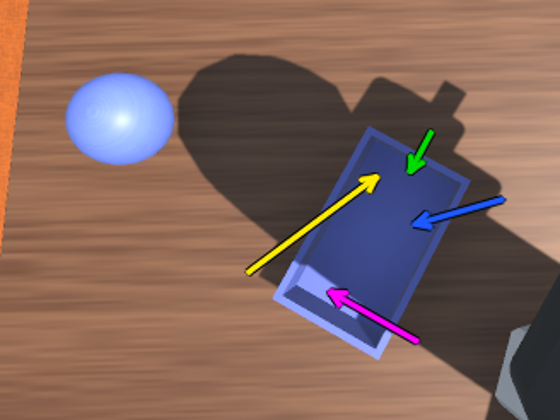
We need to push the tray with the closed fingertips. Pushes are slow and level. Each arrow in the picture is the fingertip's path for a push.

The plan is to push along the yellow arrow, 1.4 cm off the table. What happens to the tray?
It slides, and turns clockwise by about 10° (seen from above).

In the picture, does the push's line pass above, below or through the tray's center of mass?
Above it

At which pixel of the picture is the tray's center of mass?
(376, 235)

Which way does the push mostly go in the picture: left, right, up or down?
right

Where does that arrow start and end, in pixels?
From (248, 271) to (376, 177)
